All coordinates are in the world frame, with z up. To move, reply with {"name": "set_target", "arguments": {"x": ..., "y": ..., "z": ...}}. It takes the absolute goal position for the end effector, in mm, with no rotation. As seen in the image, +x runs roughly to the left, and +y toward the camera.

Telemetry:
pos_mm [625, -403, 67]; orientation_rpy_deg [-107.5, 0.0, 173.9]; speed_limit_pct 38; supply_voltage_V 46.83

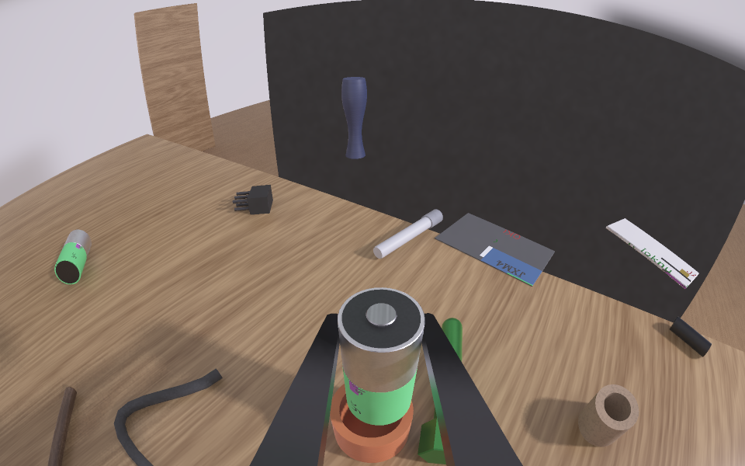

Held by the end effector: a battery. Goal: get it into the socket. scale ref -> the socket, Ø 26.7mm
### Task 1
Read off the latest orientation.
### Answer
[-107.5, 0.0, 173.9]
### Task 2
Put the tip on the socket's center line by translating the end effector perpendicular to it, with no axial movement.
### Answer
{"name": "set_target", "arguments": {"x": 628, "y": -401, "z": 67}}
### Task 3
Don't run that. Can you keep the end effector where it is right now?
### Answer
{"name": "set_target", "arguments": {"x": 625, "y": -403, "z": 67}}
